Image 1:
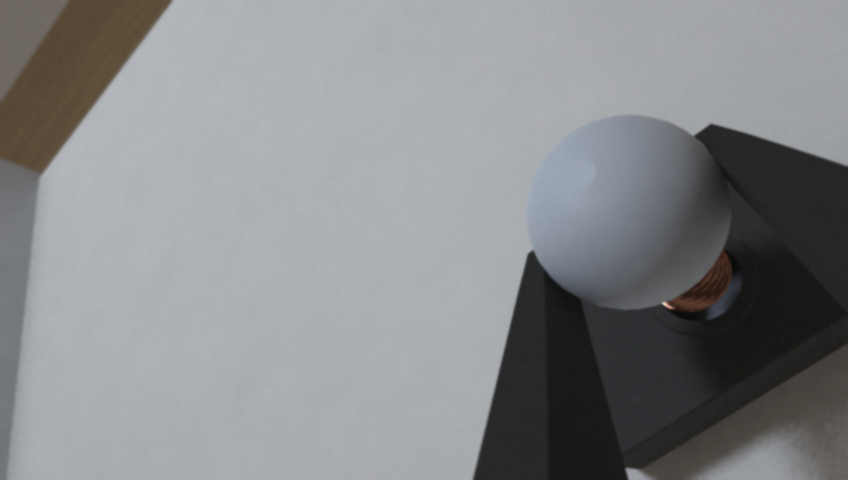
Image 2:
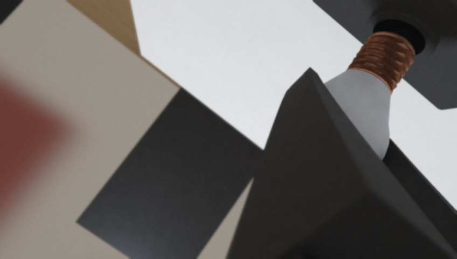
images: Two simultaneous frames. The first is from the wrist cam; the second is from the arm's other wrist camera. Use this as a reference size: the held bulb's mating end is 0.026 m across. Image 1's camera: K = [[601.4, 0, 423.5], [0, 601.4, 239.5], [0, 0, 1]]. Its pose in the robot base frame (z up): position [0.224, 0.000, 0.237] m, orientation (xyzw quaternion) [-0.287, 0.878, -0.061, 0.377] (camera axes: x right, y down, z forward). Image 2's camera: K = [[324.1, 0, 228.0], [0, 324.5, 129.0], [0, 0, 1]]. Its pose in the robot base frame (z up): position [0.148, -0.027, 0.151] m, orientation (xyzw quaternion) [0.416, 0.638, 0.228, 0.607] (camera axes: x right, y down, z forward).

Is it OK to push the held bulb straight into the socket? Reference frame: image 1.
Yes. It's lined up and straight, so guide it straight in.
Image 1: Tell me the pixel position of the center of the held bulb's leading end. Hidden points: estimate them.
[690, 274]
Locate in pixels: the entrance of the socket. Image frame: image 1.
[697, 281]
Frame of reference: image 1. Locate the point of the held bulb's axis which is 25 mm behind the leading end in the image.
[664, 250]
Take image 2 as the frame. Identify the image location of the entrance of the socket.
[397, 38]
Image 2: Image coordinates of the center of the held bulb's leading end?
[391, 47]
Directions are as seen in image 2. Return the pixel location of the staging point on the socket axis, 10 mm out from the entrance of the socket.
[388, 53]
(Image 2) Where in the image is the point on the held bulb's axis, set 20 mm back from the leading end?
[371, 77]
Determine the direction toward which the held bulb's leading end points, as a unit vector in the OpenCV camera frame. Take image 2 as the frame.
[0.59, -0.79, 0.16]
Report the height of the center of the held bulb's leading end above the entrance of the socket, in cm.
0.63
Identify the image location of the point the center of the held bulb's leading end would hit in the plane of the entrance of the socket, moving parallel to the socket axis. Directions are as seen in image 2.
[397, 38]
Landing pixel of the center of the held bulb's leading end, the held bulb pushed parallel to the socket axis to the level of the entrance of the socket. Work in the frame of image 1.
[696, 279]
